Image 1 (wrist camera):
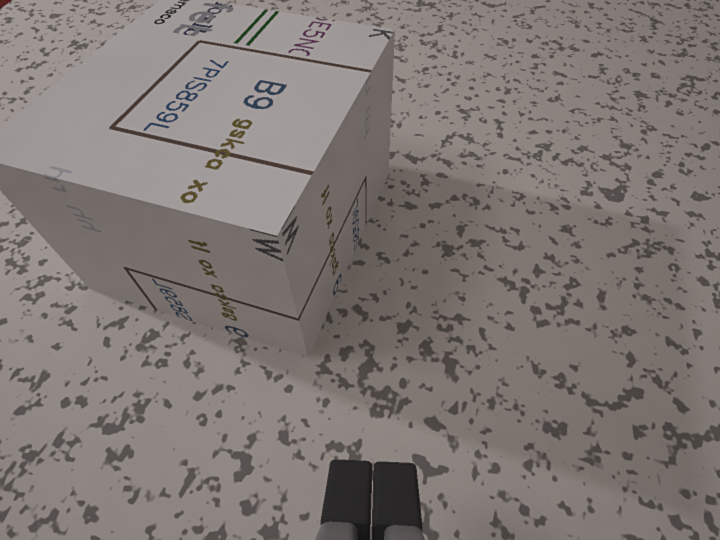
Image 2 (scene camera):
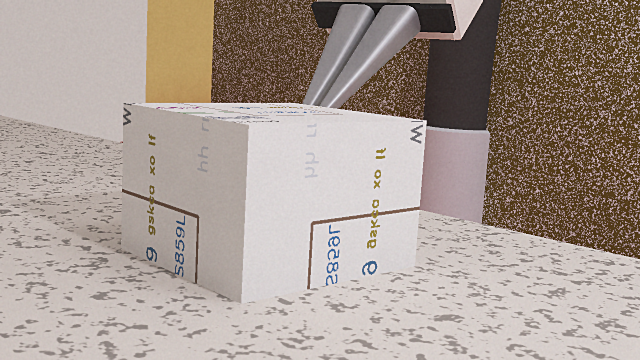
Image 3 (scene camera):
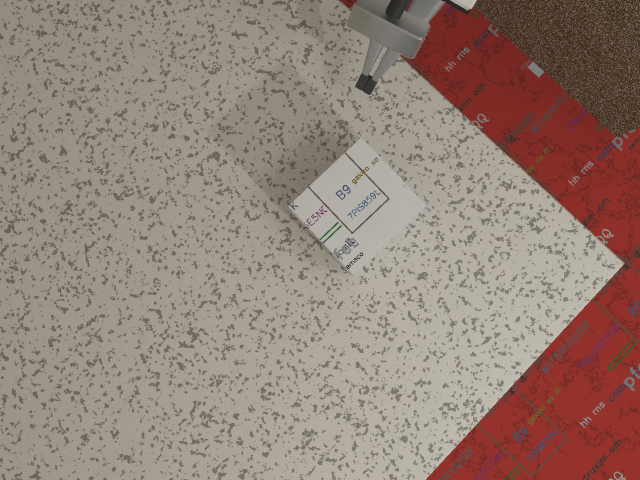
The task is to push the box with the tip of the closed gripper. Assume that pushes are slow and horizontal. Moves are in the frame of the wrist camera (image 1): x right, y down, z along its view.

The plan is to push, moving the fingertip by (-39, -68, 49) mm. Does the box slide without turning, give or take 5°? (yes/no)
yes

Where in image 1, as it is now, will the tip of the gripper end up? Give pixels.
(244, 192)

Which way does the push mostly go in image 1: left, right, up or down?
up

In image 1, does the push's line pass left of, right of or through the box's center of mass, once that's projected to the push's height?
Through it
